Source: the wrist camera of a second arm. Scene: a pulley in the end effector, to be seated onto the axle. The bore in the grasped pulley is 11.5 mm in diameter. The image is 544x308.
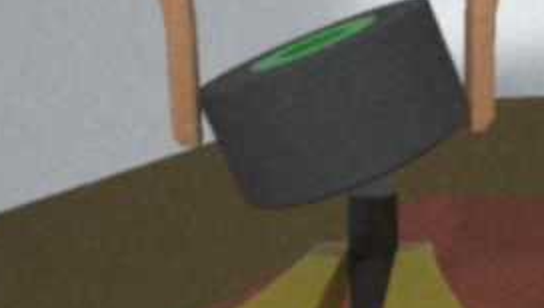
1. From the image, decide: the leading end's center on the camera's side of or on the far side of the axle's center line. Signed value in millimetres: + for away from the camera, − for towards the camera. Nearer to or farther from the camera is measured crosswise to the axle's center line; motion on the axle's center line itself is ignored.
-12.8
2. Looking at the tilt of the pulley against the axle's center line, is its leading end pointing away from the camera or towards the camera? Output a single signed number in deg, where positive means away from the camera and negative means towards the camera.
+1
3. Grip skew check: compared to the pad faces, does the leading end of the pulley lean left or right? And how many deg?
Right, 21 degrees
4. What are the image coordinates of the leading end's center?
(359, 150)
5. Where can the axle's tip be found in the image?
(372, 189)
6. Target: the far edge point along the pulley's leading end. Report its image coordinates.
(359, 122)
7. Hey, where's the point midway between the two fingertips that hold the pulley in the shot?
(338, 135)
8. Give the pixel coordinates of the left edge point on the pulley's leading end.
(247, 196)
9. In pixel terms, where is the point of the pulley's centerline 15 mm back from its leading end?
(322, 64)
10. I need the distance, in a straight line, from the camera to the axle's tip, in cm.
14.4 cm
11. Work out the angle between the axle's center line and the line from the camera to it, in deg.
72 degrees
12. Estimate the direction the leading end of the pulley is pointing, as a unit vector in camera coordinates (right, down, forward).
[0.37, 0.91, 0.20]
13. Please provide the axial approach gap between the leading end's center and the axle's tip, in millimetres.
10.4 mm
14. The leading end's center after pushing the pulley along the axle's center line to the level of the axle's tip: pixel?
(361, 213)
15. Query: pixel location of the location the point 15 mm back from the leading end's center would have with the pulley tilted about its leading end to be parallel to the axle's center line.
(357, 57)
